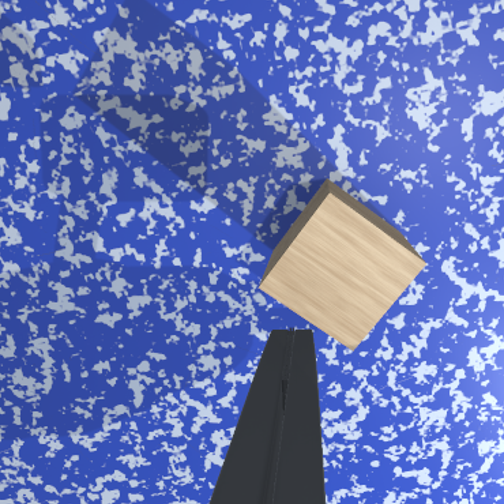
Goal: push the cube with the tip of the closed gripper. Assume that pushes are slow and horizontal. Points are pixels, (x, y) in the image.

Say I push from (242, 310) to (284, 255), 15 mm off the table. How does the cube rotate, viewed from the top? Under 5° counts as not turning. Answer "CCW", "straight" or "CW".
CW
